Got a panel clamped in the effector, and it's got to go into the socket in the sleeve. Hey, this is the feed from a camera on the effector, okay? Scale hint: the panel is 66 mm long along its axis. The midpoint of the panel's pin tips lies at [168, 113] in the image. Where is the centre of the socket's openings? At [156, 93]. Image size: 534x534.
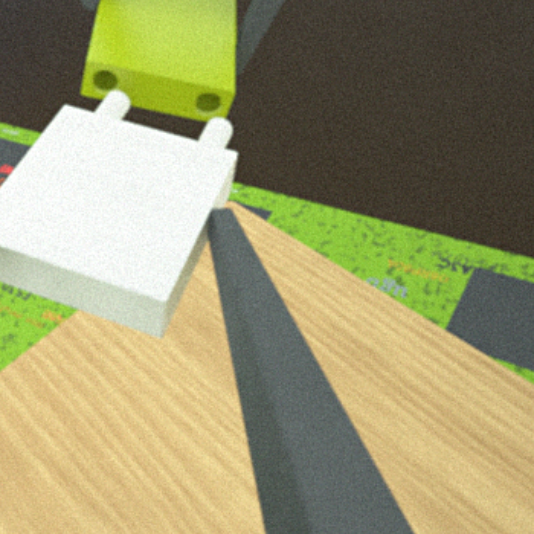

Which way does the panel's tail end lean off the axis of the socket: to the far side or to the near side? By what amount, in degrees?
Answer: Near side, 3°
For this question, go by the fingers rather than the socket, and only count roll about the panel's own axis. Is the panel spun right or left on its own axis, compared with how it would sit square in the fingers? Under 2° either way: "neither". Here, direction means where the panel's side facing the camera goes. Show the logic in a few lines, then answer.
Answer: Across its tip, its midline runs from [108, 97] to [232, 130]
Square in the fingers, that would run from [108, 98] to [232, 129]
So it's rolled about 1° right
=> neither
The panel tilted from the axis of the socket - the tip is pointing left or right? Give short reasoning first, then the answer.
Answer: Tip at [168, 113]
50 mm back along its center line: [93, 237]
If it were straight, that would be at [154, 257]
The difference has a component of 63.2 px left
At about 4.39 px/mm, that's 63.2 / 4.39 = 14.4 mm
Its tail end leans asin(14.4 / 50) = 17° that way, so its tip points right
=> Right
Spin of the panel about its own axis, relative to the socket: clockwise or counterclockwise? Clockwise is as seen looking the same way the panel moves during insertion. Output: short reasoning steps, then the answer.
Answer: Across its tip, its midline runs from [108, 97] to [232, 130]
Matched to the socket, that would run from [109, 88] to [229, 139]
So it's rolled about 10° counterclockwise
=> Counterclockwise
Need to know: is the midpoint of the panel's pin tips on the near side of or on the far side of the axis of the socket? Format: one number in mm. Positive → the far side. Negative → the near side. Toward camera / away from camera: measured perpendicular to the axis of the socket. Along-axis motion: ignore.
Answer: 0.8
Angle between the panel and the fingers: 28°
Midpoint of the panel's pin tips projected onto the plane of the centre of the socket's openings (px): [170, 97]
